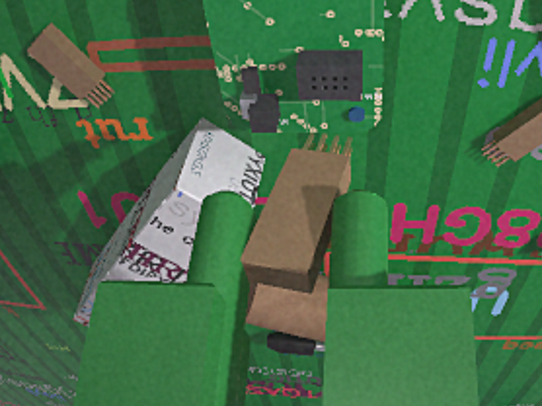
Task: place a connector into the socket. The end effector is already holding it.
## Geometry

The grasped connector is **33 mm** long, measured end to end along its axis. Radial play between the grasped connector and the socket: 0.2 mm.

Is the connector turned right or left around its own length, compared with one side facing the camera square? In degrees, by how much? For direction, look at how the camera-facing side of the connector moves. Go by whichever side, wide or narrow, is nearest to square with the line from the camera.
left, 21°
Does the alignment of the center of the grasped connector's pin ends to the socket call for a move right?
no
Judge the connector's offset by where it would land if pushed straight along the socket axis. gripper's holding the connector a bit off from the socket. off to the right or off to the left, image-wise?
to the right
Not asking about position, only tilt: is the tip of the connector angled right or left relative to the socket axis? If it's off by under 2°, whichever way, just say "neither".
right
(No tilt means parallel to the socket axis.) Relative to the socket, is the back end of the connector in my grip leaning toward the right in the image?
No
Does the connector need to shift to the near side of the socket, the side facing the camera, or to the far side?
far
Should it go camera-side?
No.
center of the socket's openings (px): (329, 83)
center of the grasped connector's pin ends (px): (331, 141)
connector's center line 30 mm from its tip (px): (281, 263)
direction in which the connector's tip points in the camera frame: [0.20, -0.76, 0.62]
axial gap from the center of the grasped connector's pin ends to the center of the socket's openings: 26.5 mm
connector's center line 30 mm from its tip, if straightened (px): (317, 266)
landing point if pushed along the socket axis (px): (340, 67)
